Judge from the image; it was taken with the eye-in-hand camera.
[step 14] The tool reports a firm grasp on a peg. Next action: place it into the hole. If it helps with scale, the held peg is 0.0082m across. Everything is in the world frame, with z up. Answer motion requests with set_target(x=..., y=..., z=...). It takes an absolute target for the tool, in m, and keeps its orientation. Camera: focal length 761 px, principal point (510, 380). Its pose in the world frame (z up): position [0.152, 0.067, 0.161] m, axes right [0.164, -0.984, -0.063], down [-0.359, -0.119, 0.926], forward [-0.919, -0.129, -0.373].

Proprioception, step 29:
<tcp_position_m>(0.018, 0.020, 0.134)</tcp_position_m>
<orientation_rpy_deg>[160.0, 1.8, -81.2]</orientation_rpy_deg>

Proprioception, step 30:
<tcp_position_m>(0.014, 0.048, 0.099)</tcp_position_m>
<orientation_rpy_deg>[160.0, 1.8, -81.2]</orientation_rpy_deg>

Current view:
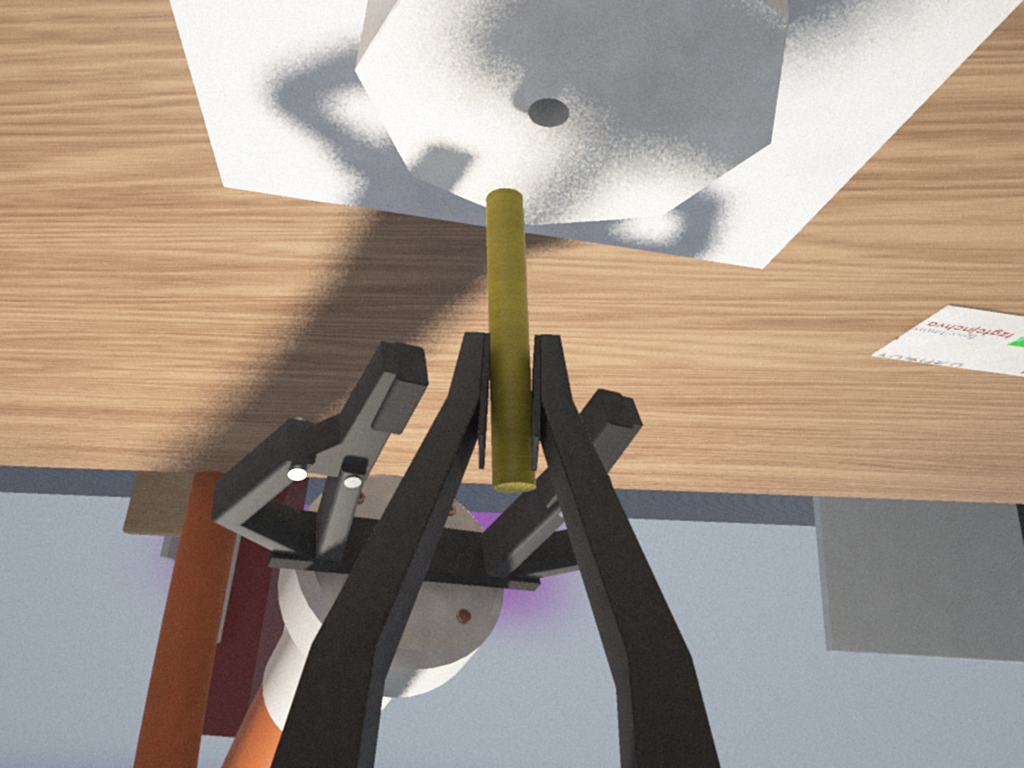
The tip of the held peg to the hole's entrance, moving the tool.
set_target(x=0.022, y=0.041, z=0.081)

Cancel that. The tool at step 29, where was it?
(0.018, 0.020, 0.134)

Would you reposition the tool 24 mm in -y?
set_target(x=0.014, y=0.024, z=0.099)
